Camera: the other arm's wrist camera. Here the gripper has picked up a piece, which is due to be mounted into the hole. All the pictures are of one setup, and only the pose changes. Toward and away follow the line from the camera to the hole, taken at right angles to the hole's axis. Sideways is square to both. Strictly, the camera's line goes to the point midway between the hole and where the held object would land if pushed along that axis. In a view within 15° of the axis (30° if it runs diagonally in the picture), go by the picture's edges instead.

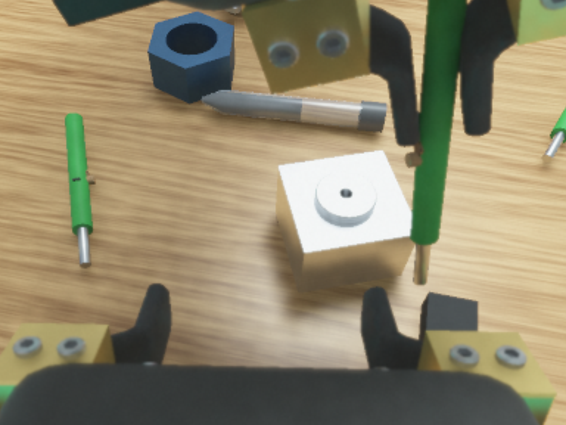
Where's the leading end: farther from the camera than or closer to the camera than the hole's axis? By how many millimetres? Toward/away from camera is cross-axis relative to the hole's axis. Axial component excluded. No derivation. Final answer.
21.8 mm closer
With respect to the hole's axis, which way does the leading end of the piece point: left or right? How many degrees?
14° right

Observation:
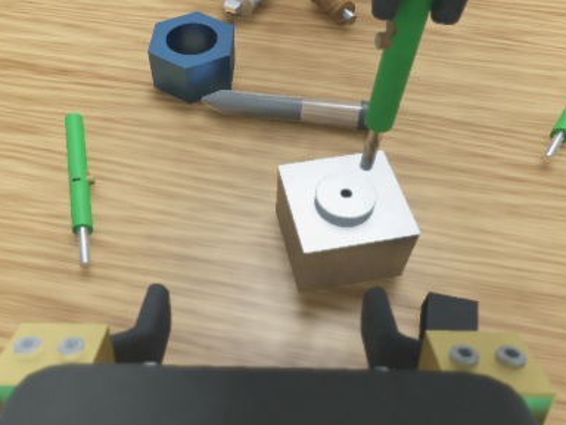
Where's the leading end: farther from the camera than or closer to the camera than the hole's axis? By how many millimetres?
4.5 mm closer
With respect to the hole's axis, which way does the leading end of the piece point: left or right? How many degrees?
1° left

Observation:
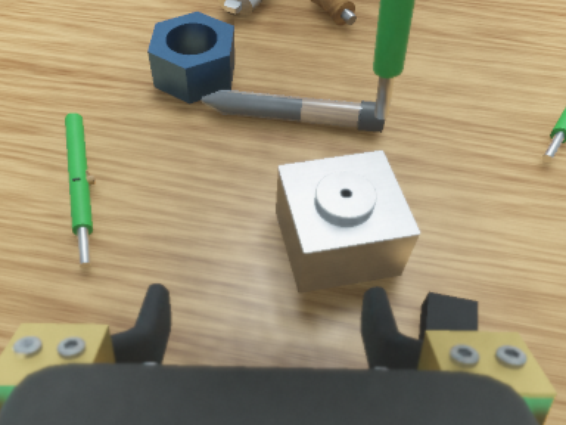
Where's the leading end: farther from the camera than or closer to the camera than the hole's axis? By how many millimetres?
3.7 mm farther
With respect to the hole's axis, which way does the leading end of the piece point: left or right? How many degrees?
5° right

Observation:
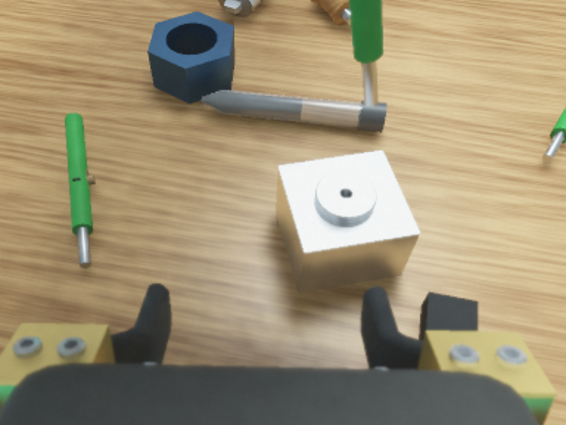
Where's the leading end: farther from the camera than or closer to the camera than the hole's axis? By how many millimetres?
7.3 mm farther
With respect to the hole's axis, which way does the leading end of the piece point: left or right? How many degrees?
13° right

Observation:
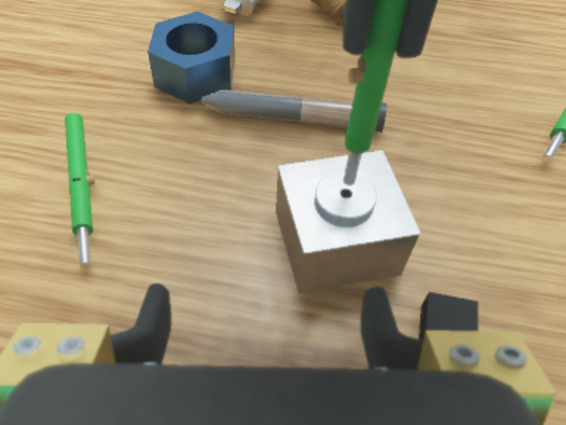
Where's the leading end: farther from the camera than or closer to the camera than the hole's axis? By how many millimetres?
0.0 mm
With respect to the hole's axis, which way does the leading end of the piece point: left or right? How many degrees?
0°

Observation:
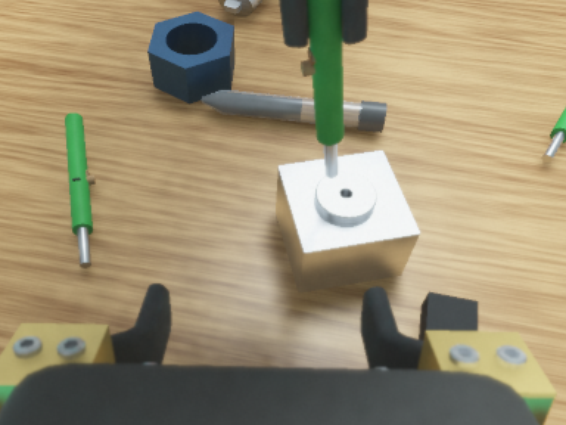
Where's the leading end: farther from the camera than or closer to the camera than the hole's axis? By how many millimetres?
3.0 mm closer
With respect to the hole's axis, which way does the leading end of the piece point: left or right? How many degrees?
8° right

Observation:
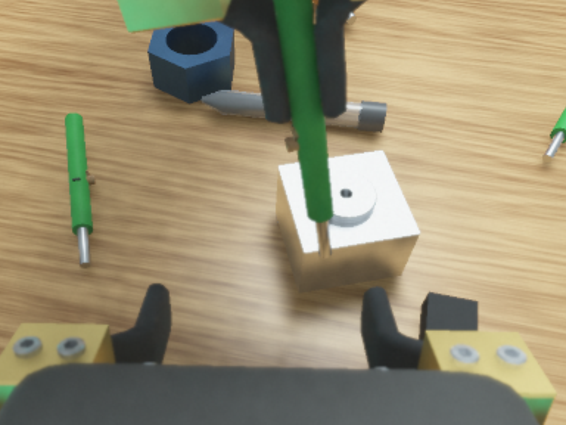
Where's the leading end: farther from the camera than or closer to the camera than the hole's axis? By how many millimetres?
23.2 mm closer
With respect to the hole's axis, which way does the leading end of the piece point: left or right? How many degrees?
13° right

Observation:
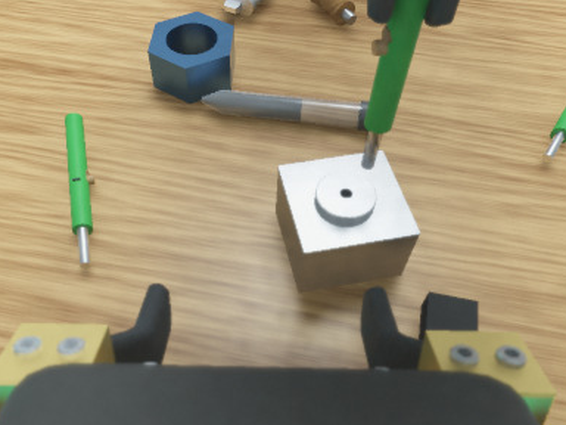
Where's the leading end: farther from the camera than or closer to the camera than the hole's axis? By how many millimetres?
0.6 mm closer
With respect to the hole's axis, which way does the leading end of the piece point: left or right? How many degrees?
0°
